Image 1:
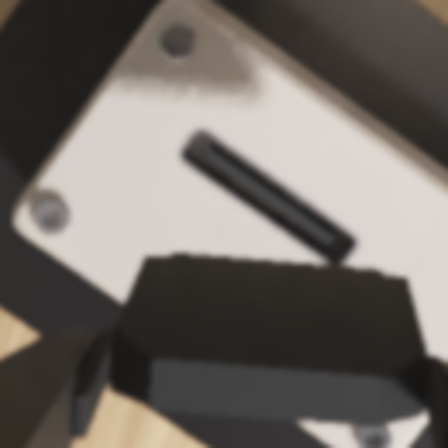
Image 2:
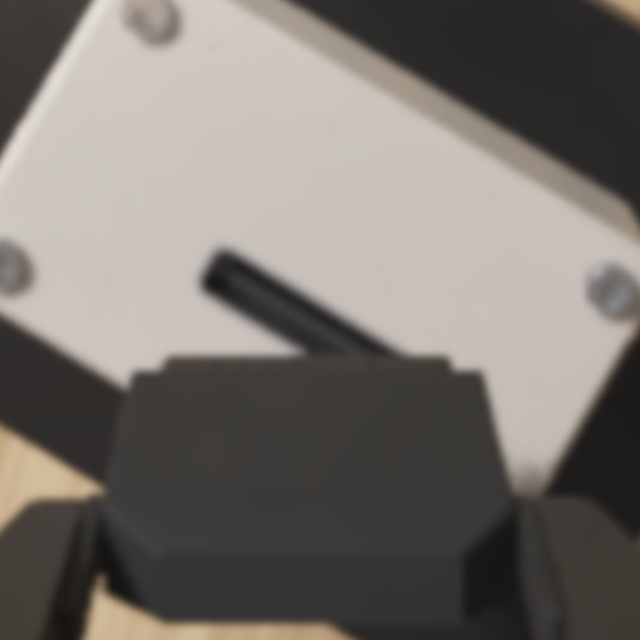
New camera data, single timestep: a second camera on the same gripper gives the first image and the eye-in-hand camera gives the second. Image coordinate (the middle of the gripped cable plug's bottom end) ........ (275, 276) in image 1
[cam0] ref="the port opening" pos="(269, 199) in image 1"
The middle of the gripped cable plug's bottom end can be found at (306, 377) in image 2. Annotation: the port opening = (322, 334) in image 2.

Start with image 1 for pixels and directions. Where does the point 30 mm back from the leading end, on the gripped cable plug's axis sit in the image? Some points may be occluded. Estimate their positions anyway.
(269, 359)

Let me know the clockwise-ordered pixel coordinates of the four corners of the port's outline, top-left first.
(199, 127), (359, 240), (338, 269), (178, 156)

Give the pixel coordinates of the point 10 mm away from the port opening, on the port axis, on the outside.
(267, 215)

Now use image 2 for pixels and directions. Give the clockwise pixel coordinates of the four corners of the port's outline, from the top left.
(220, 244), (448, 382), (424, 424), (195, 286)

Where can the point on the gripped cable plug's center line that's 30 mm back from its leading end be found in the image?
(308, 527)

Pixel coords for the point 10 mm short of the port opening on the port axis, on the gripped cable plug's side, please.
(323, 371)

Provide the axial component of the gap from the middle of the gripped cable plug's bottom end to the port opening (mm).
23.2 mm

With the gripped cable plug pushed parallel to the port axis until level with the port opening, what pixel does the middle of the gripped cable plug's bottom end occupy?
(305, 291)

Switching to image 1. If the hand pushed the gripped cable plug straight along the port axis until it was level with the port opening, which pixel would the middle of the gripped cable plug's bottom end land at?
(278, 230)

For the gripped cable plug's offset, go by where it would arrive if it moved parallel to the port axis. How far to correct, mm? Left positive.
1.3 mm

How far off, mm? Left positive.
-1.3 mm

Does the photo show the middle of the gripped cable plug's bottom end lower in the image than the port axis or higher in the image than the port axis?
Lower

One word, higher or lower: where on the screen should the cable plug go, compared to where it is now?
higher

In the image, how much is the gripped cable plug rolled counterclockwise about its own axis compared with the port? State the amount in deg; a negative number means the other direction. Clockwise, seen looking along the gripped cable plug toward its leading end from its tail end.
+31

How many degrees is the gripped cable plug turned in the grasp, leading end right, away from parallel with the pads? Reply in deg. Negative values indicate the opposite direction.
0

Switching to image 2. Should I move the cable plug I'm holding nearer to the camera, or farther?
I should move it farther.

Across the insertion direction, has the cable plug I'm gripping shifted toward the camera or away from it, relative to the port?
It has shifted toward the camera.
